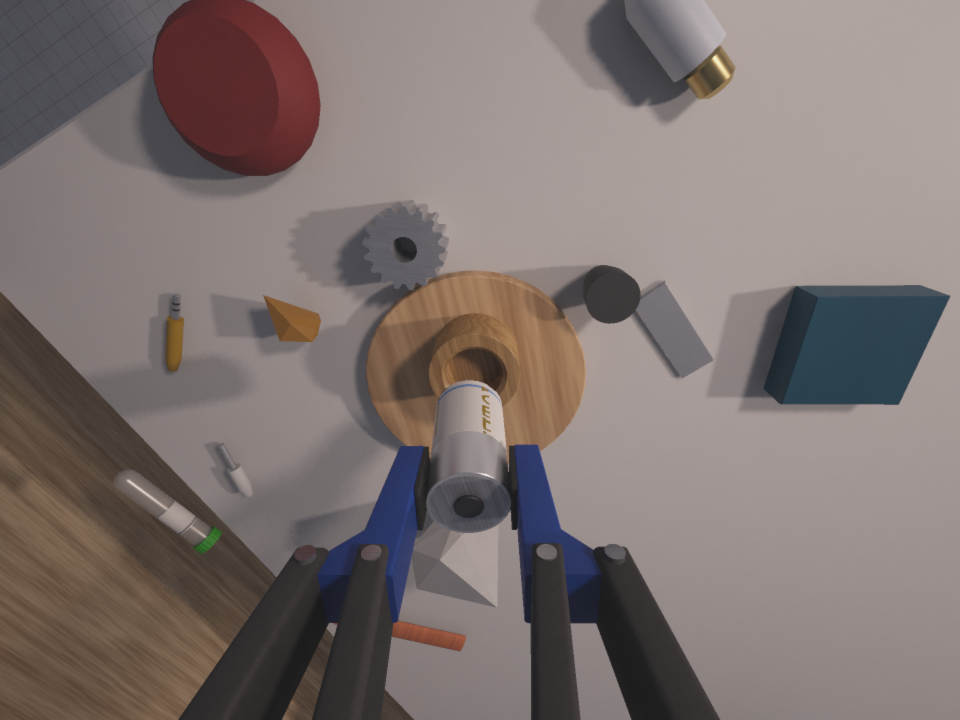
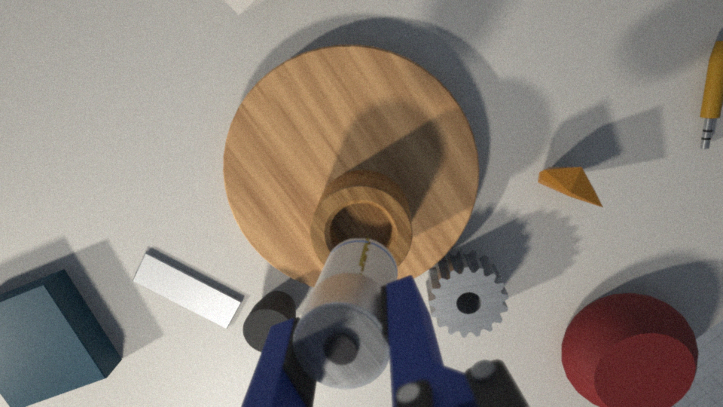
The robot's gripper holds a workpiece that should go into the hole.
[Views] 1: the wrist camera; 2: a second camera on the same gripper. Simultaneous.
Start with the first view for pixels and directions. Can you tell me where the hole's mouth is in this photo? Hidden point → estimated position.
(474, 376)
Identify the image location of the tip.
(469, 407)
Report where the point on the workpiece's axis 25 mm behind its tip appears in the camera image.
(469, 449)
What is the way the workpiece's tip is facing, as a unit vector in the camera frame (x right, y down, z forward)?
[-0.02, -0.50, 0.87]
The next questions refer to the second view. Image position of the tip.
(361, 271)
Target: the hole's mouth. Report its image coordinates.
(360, 234)
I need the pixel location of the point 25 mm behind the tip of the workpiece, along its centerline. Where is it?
(352, 303)
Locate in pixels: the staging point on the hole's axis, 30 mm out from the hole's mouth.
(356, 265)
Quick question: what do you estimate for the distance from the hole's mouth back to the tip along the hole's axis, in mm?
30
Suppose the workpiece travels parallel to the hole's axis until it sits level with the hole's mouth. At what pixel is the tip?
(365, 239)
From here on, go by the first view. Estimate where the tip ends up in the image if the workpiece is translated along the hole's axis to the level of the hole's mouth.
(472, 371)
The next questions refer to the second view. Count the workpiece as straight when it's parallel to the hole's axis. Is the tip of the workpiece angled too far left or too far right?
Too far right
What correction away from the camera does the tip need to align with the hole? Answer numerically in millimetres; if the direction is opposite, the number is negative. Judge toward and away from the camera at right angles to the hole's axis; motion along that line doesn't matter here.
-2
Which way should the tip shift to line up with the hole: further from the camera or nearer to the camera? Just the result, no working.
Nearer
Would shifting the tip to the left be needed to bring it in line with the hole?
Yes
